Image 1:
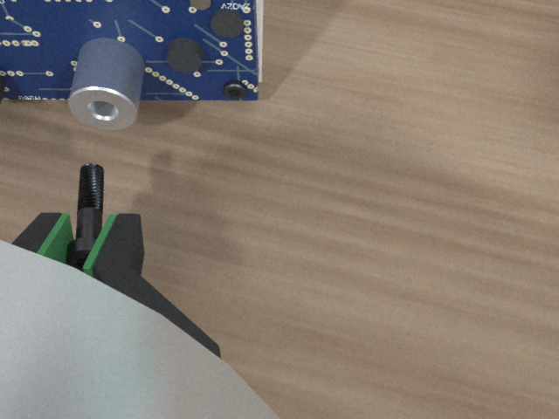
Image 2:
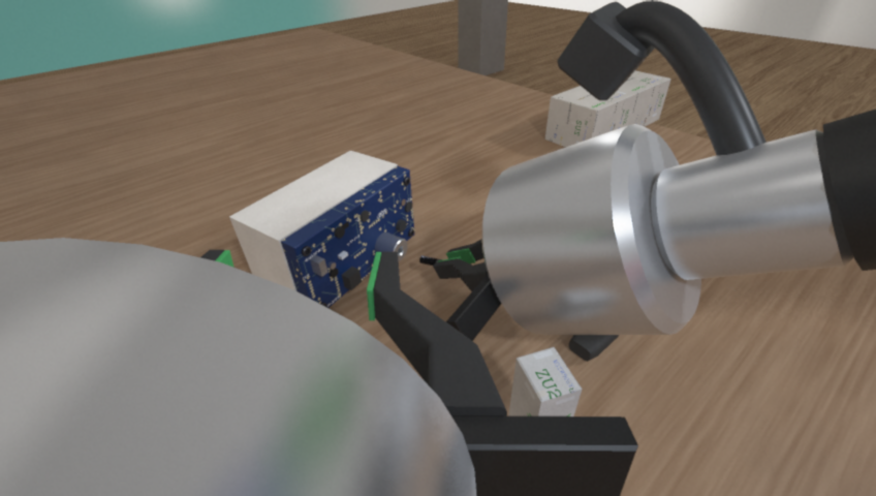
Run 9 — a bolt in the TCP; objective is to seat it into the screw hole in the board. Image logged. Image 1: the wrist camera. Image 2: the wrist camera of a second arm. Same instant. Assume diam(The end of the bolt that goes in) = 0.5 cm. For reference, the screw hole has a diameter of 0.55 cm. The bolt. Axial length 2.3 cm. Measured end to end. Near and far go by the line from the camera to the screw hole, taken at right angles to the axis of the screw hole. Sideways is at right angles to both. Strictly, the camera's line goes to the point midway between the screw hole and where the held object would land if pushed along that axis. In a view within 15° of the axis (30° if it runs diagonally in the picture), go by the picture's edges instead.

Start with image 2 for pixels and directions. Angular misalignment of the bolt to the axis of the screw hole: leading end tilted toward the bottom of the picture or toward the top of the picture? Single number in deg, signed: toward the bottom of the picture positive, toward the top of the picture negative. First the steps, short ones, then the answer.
Leading end at (421, 259)
10 mm back along its center line: (435, 262)
If it were straight, that would be at (434, 265)
The difference has a component of 2.9 px toward the top of the picture
At about 1.68 px/mm, that's 2.9 / 1.68 = 1.7 mm
Its tail end leans asin(1.7 / 10) = 10° that way, so its leading end points toward the bottom of the picture
So: 10

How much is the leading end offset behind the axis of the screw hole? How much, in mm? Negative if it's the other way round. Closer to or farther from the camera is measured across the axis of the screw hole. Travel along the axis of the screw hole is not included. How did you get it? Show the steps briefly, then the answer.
Image 2: leading end at (421, 259), screw hole at (400, 250)
Image 1: leading end at (92, 170), screw hole at (102, 110)
Let g be the gap along the axis, d the offset away from image 2's camera, and s the offset downward in image 2
s ≈ 0.1 mm
In image 2 it looks 13.3 mm out along the axis: 0.85 g + 0.52 d = 13.3
In image 1 it looks 0.1 mm across the axis (right is positive): 0.9 d - 0.44 s = 0.1
Solving: g = 15.5 mm, d = 0.2 mm
So: 0.2

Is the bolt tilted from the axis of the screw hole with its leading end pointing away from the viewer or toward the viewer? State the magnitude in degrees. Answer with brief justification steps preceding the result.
If it were straight, the bolt would be seen about 61° from end-on
It's seen about 63° from end-on
Its tail end leans 63 - 61 = 2° away from the viewer, so its leading end points toward the viewer
So: toward, 2°
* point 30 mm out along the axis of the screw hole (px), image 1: (80, 231)
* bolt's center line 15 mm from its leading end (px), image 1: (89, 229)
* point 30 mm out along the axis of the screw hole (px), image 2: (440, 267)
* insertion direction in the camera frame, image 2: [-0.83, -0.32, 0.46]
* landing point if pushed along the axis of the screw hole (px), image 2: (400, 251)
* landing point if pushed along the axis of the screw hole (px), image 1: (103, 111)
